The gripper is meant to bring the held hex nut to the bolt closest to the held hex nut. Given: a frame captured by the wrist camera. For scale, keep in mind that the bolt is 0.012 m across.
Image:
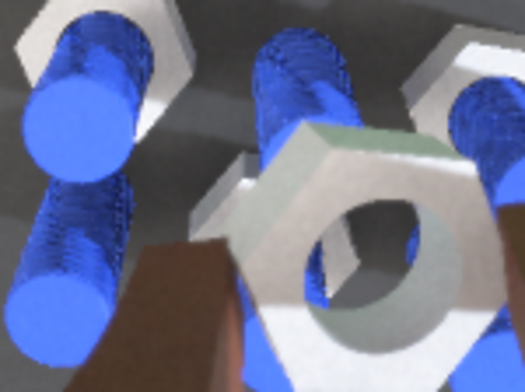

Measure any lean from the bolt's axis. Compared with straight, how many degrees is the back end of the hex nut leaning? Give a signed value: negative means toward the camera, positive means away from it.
-4°

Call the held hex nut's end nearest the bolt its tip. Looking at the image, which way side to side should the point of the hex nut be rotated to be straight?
Right

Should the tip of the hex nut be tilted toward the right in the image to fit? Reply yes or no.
yes

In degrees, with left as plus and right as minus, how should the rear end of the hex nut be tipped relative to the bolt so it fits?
+11°

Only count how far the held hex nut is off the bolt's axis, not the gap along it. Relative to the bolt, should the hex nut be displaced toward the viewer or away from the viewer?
Away from the viewer

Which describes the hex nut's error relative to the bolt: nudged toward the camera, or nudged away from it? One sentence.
It's nudged toward the camera.

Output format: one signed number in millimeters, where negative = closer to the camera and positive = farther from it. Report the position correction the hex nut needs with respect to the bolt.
2.7

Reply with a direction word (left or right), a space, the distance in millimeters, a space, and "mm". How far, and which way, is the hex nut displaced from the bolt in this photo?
right 1.6 mm
